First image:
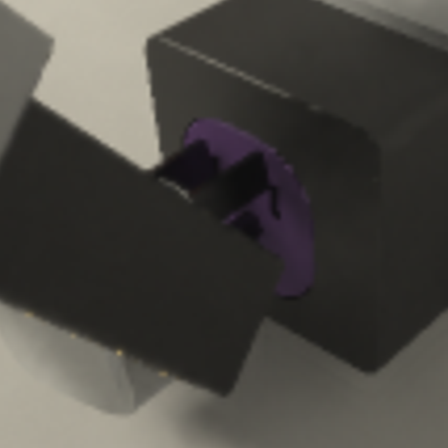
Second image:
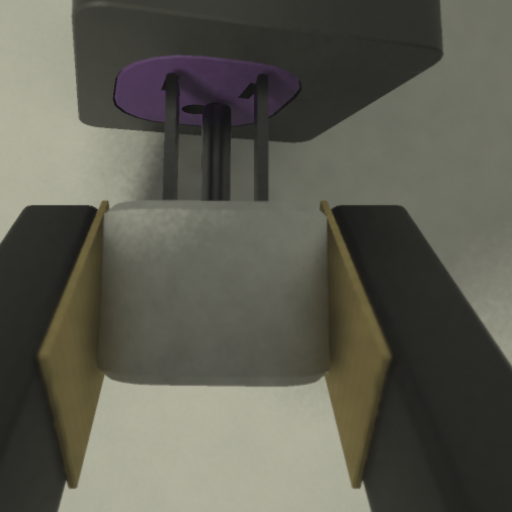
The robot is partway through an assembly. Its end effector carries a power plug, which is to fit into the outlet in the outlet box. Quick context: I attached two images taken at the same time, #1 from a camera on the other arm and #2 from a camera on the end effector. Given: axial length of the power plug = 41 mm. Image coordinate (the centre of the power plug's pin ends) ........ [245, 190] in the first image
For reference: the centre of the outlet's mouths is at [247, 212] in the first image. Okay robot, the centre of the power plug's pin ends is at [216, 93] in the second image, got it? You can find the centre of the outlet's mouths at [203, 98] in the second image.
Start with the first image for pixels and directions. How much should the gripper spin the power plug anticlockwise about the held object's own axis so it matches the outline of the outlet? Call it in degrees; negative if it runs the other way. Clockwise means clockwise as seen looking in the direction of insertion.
-14

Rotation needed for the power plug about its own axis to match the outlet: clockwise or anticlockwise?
clockwise

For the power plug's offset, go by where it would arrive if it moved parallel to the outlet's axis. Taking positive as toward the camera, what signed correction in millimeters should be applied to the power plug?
-4.5 mm

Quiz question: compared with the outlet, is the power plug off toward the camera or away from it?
Toward it
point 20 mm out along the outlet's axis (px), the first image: [158, 273]
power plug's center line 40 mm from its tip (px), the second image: [213, 360]
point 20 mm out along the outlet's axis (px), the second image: [201, 218]
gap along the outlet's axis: 1.0 mm
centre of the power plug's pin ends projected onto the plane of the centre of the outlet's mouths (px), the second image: [217, 87]
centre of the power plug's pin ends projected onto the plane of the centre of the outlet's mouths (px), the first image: [249, 187]
